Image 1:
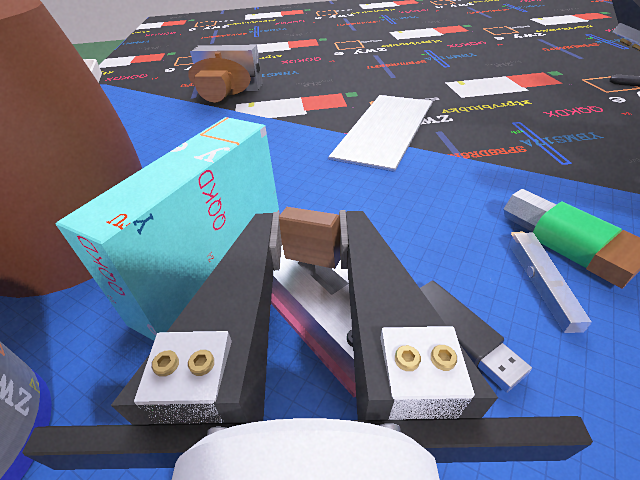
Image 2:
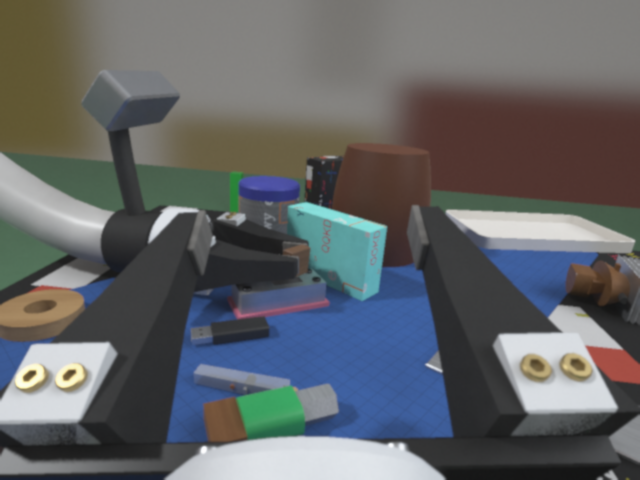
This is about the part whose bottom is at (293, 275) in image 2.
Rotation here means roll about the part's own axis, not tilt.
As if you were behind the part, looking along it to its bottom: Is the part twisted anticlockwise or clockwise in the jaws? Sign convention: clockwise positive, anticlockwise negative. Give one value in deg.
23
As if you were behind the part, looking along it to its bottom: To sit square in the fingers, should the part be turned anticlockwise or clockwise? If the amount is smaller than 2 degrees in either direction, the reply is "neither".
anticlockwise
